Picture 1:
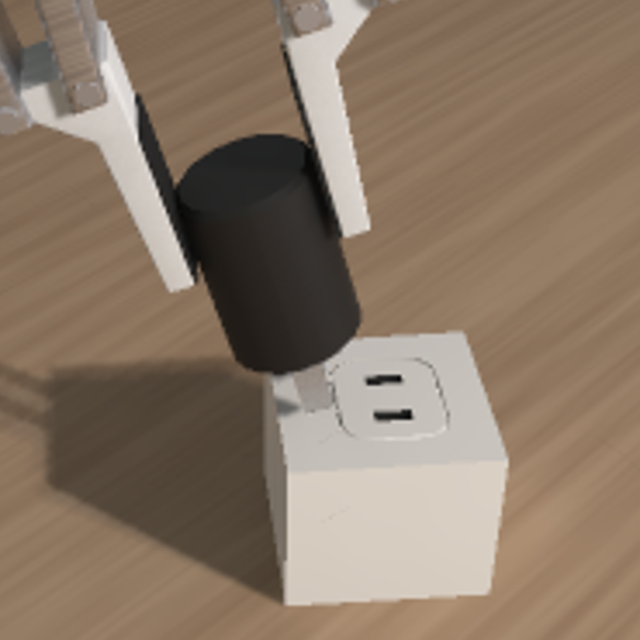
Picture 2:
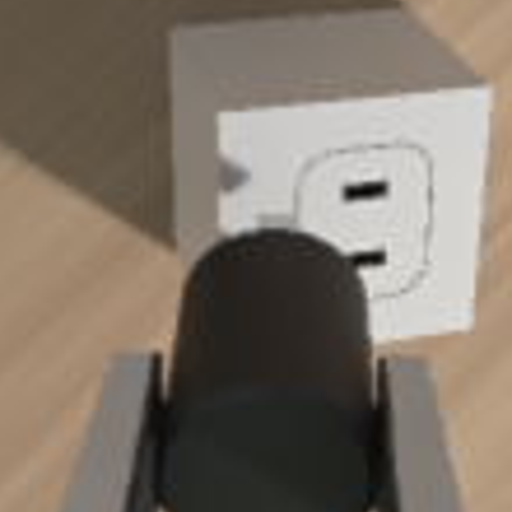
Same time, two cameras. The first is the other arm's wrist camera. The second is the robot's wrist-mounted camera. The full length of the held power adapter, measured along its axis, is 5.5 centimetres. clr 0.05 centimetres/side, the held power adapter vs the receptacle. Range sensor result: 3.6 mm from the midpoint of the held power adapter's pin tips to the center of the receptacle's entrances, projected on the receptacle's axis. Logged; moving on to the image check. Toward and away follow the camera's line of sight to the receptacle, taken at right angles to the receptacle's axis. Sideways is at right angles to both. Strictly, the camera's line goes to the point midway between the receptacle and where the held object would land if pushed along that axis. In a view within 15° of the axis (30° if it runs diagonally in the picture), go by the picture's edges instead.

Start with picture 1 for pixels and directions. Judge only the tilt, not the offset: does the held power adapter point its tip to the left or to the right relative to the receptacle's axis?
Right

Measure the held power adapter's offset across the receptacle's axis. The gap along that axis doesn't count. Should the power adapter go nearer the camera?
No

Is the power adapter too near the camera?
Yes

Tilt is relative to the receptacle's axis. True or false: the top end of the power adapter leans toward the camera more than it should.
True

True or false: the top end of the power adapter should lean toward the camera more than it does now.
False
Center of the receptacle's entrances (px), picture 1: [388, 397]
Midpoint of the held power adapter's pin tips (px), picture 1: [316, 390]
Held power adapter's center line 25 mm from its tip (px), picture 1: [284, 298]
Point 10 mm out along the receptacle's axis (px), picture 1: [391, 359]
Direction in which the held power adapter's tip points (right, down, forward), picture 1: [0.34, 0.70, 0.62]
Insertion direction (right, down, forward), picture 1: [0.06, 0.75, 0.65]
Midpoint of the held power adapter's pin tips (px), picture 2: [277, 253]
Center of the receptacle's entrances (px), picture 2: [364, 226]
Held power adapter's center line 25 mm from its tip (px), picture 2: [273, 342]
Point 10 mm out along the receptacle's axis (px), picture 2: [384, 255]
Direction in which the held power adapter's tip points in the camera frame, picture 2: [-0.01, -0.46, 0.89]
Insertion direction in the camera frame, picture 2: [-0.29, -0.44, 0.85]
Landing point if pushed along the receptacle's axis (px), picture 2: [271, 242]
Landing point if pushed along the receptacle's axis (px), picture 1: [316, 404]
